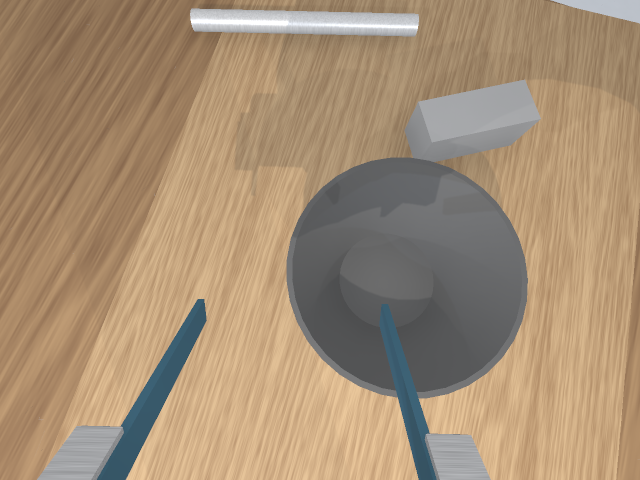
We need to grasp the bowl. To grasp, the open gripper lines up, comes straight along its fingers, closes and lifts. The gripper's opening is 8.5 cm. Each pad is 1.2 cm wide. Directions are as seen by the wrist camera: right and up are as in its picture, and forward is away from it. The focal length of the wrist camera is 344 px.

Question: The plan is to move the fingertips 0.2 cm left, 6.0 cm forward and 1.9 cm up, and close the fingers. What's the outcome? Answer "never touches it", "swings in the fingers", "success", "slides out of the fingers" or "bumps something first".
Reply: swings in the fingers

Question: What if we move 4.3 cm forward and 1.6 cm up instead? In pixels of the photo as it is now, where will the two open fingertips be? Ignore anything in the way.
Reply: (229, 269) and (368, 273)

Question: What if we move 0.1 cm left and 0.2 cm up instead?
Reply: (203, 305) and (377, 309)

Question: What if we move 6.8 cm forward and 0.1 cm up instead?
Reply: (238, 288) and (362, 291)

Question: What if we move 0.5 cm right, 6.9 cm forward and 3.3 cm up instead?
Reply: (247, 241) and (370, 245)

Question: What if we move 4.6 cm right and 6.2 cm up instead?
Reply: (300, 181) and (474, 186)

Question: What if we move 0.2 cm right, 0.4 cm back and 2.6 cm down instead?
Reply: (207, 364) and (385, 369)

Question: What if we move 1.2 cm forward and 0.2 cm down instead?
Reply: (213, 308) and (376, 312)
